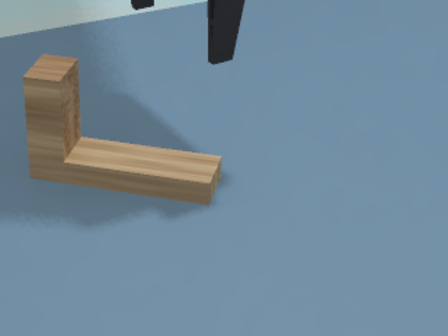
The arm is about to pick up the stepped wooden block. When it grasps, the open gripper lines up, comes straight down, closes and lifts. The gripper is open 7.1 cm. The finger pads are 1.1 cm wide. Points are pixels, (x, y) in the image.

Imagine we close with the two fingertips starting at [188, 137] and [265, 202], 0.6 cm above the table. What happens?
A finger catches its edge, and pushes it aside.
